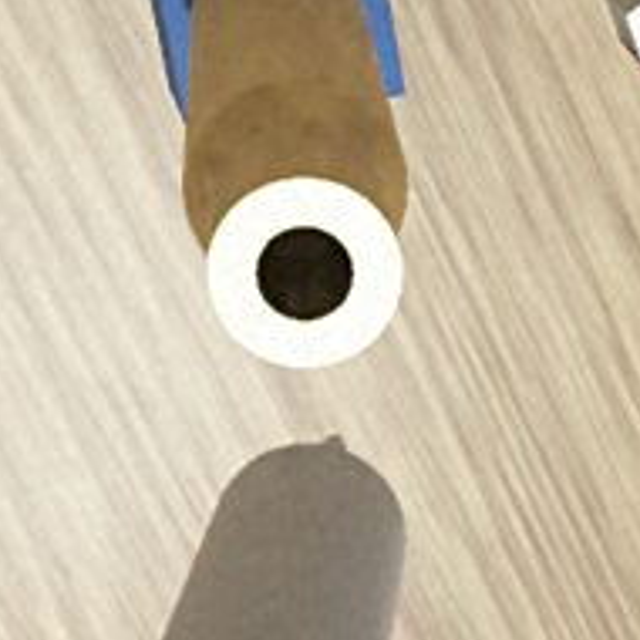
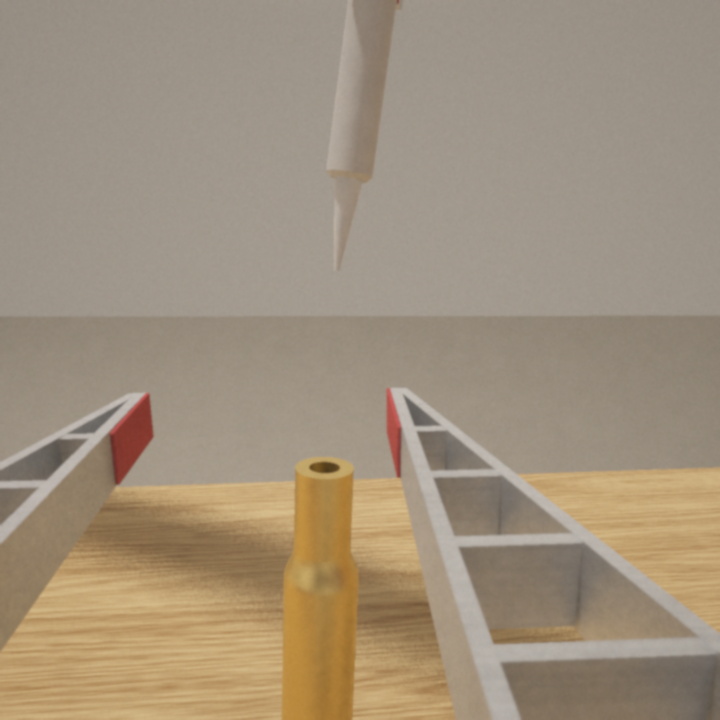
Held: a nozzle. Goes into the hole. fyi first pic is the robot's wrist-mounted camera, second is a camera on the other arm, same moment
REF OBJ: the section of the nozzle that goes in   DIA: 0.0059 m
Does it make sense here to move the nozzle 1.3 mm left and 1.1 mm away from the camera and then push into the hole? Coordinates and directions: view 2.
Not yet. Swing the nozzle's tail end 5.9 deg left and 3.9 deg toward the camera, pivoting on its leading end. Then make that move, and slide it straight in.
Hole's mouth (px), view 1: (304, 273)
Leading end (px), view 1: (335, 444)
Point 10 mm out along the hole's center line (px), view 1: (308, 310)
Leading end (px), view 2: (336, 270)
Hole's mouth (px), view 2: (324, 467)
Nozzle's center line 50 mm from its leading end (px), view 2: (369, 21)
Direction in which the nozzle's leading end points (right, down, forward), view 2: [-0.14, 0.98, 0.14]
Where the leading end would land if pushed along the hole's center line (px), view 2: (330, 469)
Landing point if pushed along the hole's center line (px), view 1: (312, 252)

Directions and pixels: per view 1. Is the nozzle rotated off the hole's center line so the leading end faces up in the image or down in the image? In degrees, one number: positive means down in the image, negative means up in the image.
4.3
